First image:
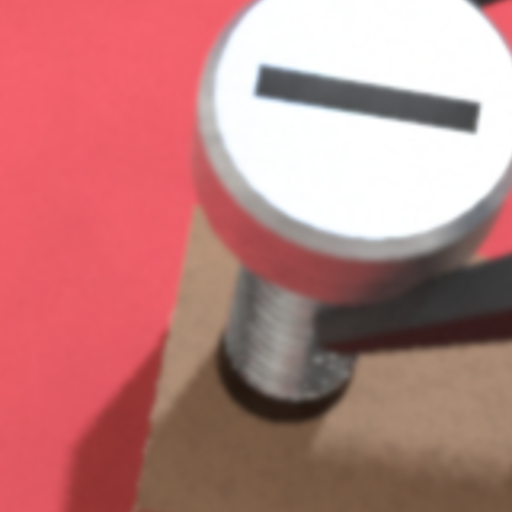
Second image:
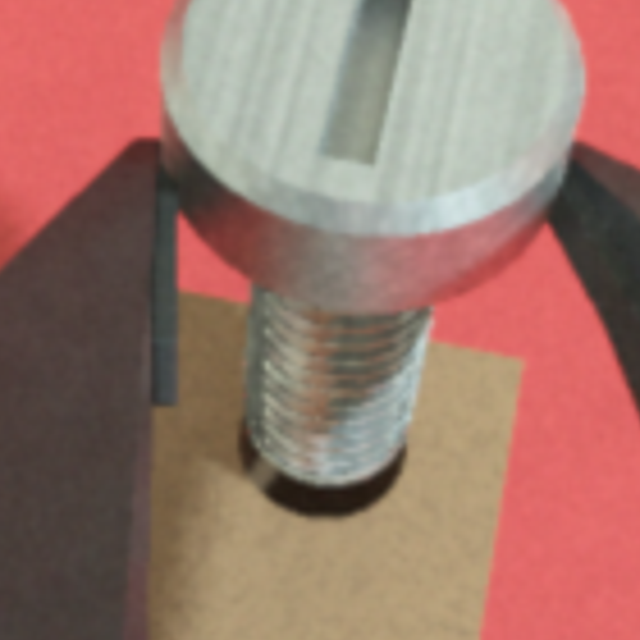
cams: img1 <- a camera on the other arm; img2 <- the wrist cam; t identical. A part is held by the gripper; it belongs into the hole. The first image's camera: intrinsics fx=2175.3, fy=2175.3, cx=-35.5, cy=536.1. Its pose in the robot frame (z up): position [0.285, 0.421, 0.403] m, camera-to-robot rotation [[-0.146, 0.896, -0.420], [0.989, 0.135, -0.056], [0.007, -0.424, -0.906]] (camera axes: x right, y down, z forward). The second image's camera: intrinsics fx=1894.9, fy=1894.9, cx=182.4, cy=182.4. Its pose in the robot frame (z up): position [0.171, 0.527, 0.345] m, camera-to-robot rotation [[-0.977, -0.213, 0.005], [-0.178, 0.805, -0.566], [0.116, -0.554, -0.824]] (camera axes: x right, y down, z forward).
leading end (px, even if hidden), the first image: [293, 338]
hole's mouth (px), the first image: [285, 359]
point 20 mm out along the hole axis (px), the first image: [307, 287]
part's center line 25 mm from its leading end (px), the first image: [323, 240]
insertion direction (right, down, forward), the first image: [0.02, 0.31, 0.95]
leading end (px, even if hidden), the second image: [326, 412]
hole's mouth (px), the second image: [322, 442]
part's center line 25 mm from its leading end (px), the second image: [344, 268]
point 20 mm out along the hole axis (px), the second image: [335, 335]
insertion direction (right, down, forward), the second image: [0.00, 0.58, 0.81]
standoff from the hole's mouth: 6.2 mm
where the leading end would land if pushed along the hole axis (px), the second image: [322, 443]
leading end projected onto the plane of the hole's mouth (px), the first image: [286, 359]
